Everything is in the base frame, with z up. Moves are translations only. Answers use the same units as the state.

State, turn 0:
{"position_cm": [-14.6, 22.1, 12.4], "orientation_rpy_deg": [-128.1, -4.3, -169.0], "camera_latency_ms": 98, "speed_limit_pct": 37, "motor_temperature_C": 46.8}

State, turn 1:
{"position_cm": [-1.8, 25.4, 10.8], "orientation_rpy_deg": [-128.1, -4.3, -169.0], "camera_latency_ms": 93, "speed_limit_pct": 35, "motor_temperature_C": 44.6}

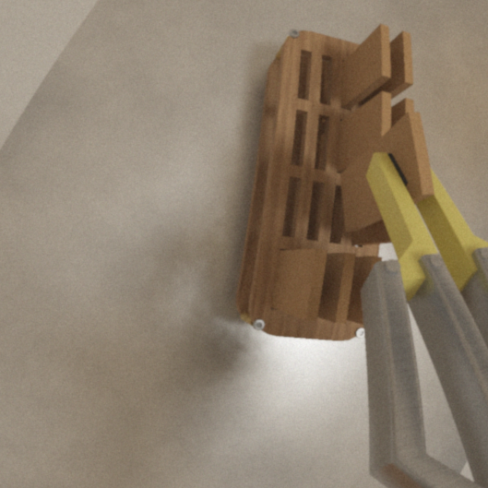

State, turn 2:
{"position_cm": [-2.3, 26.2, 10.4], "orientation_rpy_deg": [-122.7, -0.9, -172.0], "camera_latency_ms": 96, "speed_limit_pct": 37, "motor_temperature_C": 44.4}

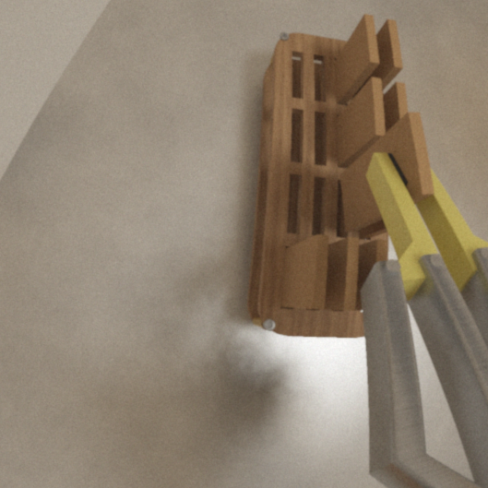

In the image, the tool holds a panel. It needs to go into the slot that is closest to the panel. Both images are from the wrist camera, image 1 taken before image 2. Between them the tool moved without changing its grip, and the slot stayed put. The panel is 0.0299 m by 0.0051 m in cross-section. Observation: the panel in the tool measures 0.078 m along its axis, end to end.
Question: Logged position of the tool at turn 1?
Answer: [-1.8, 25.4, 10.8]
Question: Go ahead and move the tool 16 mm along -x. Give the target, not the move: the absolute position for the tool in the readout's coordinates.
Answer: [-3.9, 26.2, 10.4]
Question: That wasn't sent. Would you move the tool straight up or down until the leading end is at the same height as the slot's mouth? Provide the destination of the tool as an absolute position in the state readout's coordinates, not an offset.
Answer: [-2.3, 26.2, 9.3]
